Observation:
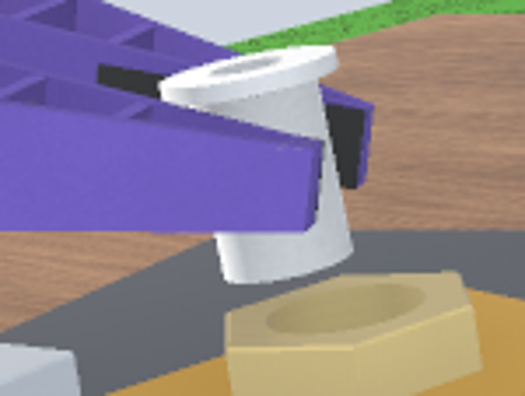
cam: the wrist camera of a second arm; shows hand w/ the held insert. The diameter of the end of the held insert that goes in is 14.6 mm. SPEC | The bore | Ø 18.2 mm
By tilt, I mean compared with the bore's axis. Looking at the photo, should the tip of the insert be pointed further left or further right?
It should be pointed further left.
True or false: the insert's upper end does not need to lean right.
false
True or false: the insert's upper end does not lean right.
true
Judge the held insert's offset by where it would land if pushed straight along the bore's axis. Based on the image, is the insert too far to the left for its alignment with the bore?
Yes
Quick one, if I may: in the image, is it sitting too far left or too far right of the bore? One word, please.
left
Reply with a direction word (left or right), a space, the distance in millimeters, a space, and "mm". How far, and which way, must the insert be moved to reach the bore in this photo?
right 5.4 mm
